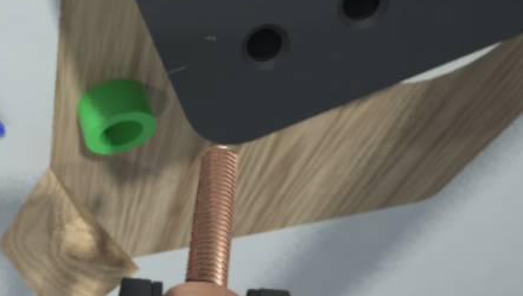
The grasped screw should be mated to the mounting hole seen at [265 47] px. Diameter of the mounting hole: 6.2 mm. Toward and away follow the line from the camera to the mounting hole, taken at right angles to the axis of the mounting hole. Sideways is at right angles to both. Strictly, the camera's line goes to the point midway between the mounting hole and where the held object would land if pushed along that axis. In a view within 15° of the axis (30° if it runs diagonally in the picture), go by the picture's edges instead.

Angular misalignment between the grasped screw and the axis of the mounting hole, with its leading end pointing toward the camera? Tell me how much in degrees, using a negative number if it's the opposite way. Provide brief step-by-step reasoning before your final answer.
Leading end at [220, 157]
20 mm back along its center line: [209, 255]
If it were straight, that would be at [241, 223]
The difference has a component of 22.9 px away from the camera
At about 5.87 px/mm, that's 22.9 / 5.87 = 3.9 mm
Its rear end leans asin(3.9 / 20) = 11° that way, so its leading end points toward the camera
Final answer: +11
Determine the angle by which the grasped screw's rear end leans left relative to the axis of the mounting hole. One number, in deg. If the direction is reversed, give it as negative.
+18
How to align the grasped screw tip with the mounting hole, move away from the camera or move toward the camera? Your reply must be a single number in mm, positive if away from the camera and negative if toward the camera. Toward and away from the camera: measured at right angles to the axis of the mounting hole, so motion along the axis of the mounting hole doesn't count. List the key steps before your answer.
Leading end at [220, 157], mounting hole at [265, 47]
Gap along the axis ≈ 22.9 mm
Pushed straight in, it lands at [202, 101]
Its miss has a component of 22.1 px away from the camera
Scale that way ≈ 5.03 px/mm
Offset = 22.1 / 5.03 = 4.4 mm
Final answer: -4.4
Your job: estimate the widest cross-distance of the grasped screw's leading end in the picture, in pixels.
37 px
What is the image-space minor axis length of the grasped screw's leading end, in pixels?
25 px
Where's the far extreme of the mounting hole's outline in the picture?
[271, 62]
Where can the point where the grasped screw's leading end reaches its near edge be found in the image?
[212, 145]
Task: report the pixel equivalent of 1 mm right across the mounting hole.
6.0
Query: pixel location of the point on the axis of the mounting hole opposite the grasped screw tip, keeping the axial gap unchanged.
[294, 97]
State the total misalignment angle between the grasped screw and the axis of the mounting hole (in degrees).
21°
